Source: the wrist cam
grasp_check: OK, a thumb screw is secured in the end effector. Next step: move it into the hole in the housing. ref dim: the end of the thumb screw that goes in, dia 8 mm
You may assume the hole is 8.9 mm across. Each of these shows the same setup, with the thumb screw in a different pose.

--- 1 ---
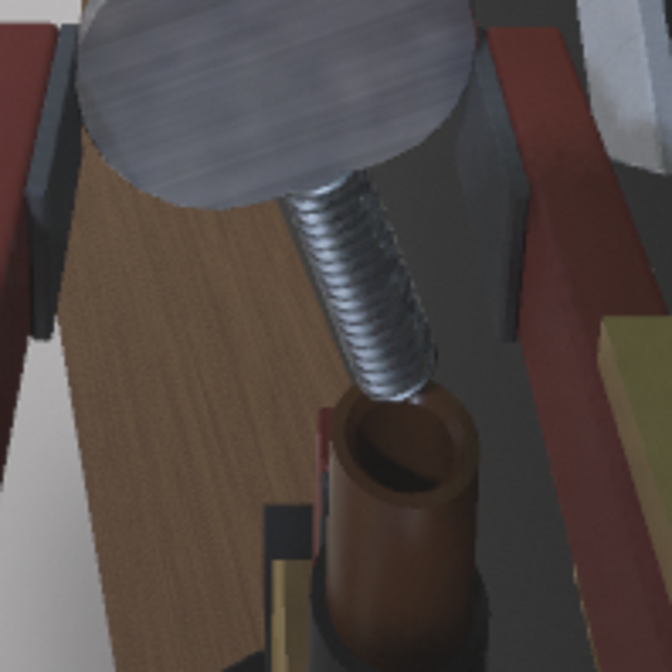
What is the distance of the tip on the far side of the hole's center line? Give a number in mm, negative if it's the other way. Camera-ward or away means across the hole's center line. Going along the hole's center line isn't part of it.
3.0

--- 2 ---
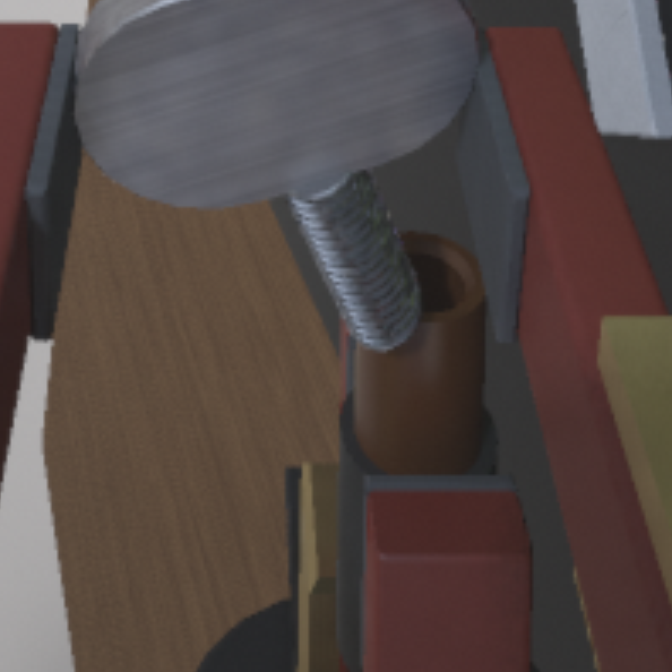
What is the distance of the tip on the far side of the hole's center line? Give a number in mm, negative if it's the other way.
-7.9

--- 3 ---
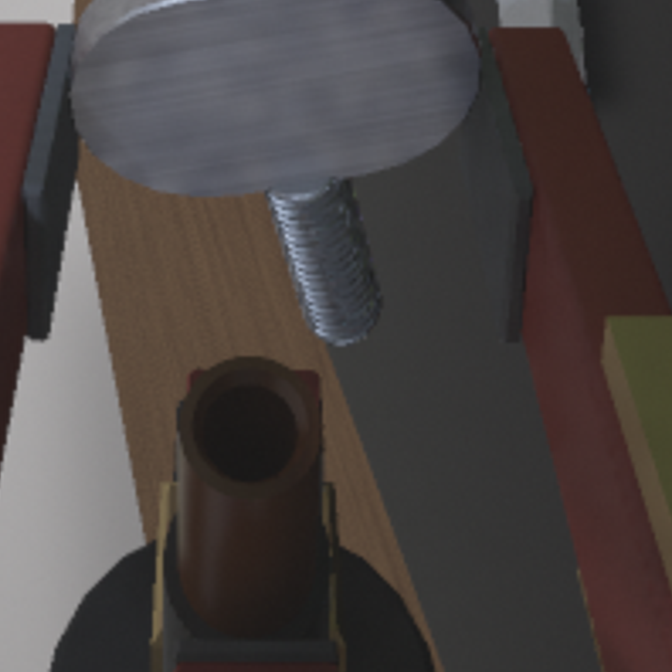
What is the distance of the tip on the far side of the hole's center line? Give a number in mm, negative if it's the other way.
8.2

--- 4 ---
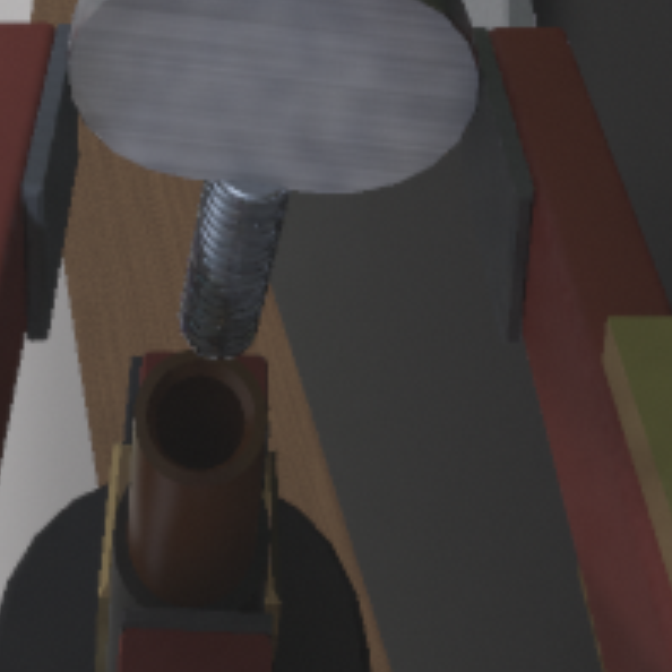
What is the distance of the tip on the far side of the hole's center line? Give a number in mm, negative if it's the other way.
1.1

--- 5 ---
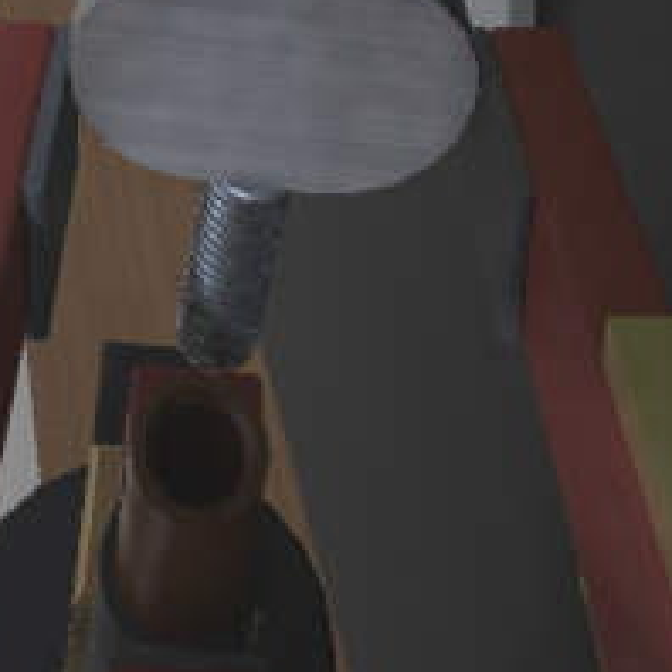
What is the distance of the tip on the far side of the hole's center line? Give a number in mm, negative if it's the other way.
4.4

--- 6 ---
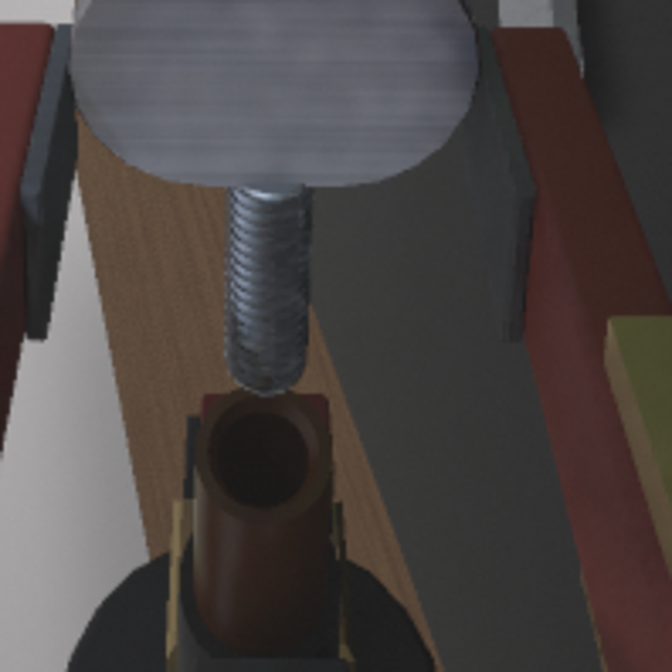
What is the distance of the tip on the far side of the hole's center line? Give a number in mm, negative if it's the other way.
0.0

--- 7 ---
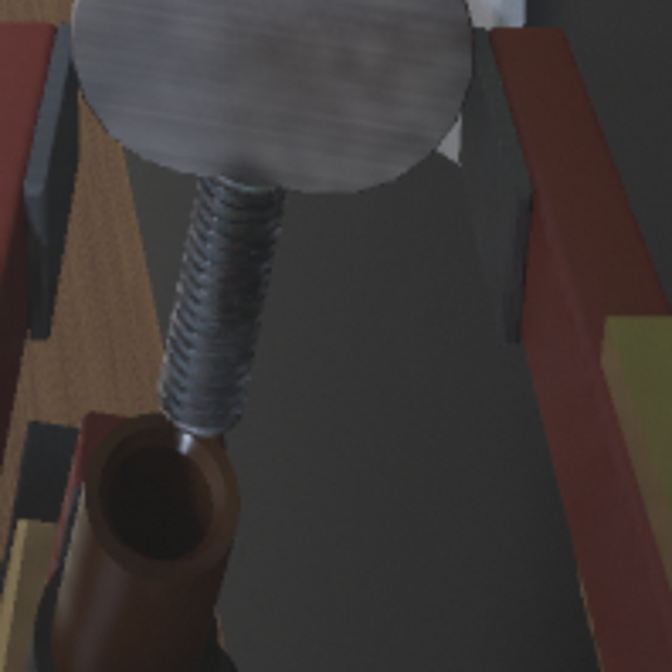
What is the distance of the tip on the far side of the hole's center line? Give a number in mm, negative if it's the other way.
7.1

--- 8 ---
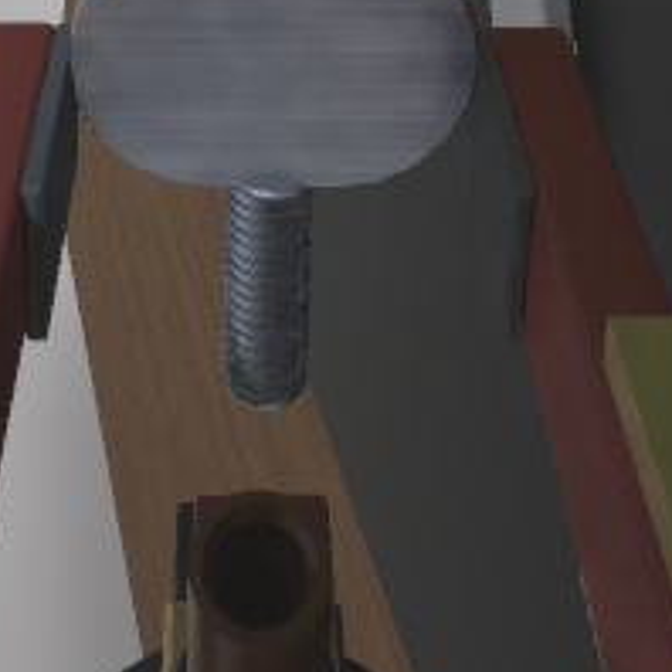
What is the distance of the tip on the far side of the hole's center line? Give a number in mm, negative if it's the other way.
4.3
